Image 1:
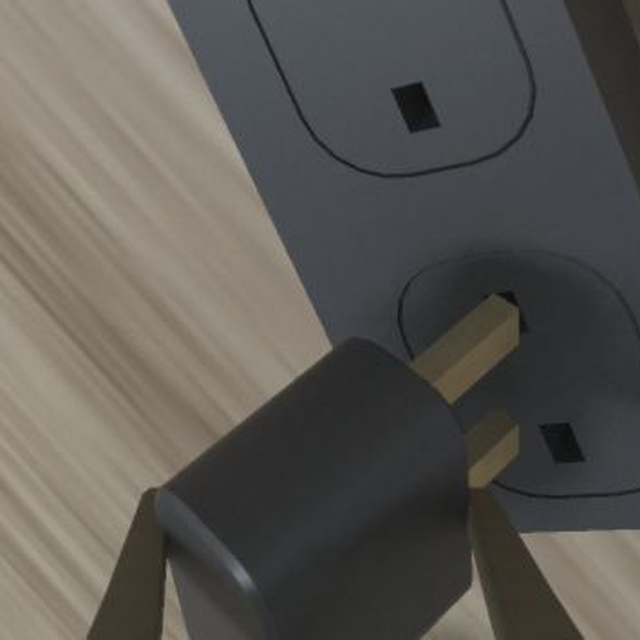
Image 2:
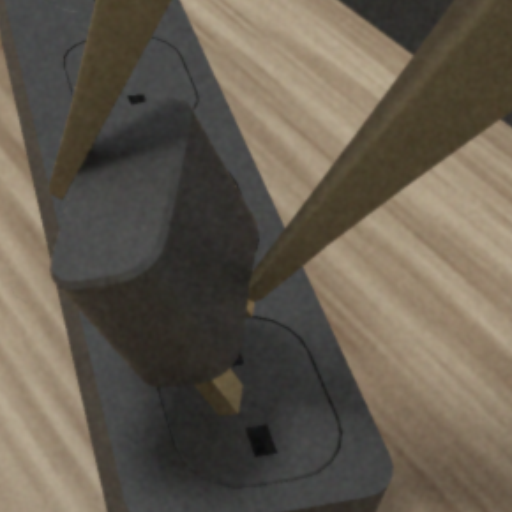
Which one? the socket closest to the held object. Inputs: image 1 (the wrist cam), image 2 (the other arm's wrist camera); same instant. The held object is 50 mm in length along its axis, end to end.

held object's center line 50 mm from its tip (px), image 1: [222, 633]
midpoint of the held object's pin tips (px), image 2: [239, 352]
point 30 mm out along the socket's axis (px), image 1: [491, 548]
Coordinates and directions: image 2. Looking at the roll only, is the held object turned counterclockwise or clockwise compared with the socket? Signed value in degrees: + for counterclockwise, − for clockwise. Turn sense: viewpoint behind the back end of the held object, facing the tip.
-24.7
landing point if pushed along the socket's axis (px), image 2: [235, 372]
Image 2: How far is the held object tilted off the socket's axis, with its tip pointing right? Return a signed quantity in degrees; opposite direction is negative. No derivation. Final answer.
27.7
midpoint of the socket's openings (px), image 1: [534, 379]
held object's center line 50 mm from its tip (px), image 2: [119, 185]
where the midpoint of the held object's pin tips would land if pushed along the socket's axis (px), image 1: [517, 344]
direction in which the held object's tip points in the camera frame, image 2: [0.45, 0.52, 0.73]
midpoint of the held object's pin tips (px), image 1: [509, 373]
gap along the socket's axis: 6 mm
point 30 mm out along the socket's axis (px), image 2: [266, 289]
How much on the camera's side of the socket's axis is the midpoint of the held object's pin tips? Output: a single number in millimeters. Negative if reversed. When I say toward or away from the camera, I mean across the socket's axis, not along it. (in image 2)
-5
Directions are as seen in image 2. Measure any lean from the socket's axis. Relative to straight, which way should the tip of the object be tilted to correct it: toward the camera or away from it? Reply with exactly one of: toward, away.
toward
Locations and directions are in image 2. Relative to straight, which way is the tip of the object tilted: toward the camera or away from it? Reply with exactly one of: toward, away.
away
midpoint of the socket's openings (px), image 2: [244, 395]
